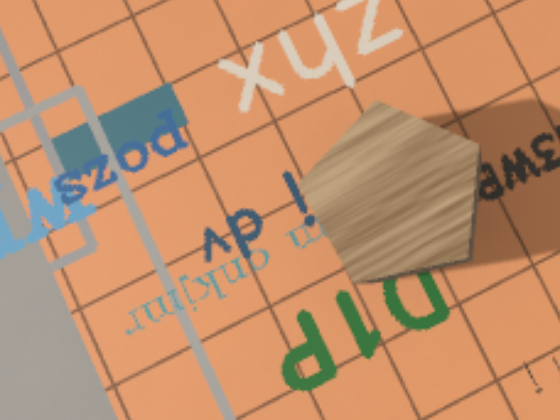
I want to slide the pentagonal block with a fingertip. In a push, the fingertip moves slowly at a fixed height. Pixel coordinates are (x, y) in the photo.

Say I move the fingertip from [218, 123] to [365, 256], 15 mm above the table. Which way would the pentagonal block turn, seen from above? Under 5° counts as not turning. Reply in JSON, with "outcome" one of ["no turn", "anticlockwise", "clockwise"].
{"outcome": "anticlockwise"}
